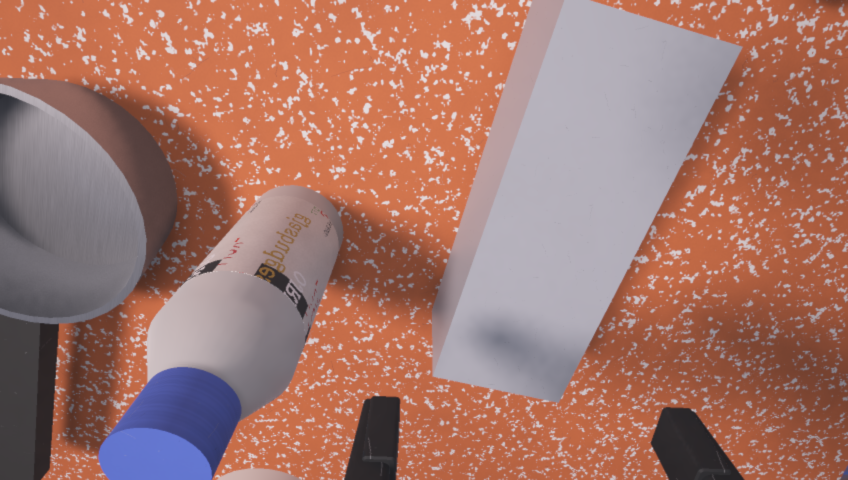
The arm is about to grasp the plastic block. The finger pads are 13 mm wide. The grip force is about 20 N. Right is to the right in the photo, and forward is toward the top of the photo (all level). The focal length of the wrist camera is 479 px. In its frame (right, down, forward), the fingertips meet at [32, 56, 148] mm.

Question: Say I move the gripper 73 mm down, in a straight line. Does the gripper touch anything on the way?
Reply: Yes.
